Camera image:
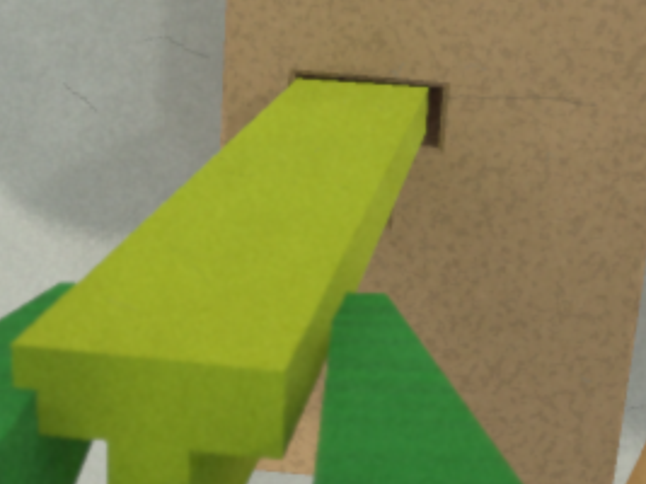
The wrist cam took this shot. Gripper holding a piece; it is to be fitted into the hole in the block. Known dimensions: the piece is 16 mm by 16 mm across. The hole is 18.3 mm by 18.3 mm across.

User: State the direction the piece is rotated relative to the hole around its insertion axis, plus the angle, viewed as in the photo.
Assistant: counterclockwise, 2°

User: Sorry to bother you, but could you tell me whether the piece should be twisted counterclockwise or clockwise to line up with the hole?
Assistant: Clockwise

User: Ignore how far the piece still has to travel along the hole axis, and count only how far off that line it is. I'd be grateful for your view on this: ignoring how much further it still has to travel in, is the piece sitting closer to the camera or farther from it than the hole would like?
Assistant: closer

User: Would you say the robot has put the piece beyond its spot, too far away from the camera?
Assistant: No

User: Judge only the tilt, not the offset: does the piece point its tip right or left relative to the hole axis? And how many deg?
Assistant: right, 5°

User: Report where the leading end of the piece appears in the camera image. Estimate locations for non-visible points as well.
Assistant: x=359, y=147

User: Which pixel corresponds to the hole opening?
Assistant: x=363, y=153

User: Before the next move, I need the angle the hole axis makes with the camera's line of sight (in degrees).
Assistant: 17°

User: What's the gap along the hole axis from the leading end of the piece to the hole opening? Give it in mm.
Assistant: 1.0 mm

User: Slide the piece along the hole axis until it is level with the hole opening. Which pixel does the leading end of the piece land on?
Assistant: x=360, y=144
